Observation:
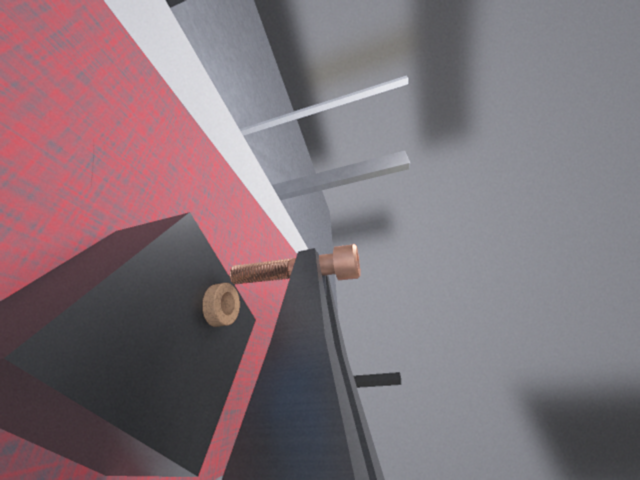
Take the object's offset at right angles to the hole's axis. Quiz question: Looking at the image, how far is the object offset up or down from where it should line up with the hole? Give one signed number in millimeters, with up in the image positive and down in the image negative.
+16 mm
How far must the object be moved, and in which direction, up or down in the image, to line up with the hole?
16 mm down
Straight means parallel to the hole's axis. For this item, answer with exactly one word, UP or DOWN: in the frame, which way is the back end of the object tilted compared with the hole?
DOWN
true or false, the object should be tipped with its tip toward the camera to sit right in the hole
true
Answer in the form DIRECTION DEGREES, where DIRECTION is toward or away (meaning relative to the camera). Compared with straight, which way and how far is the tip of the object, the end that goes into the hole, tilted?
away 2
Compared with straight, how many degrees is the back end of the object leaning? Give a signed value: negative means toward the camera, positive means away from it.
-2°
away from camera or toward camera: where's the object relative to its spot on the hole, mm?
away from camera, 9 mm
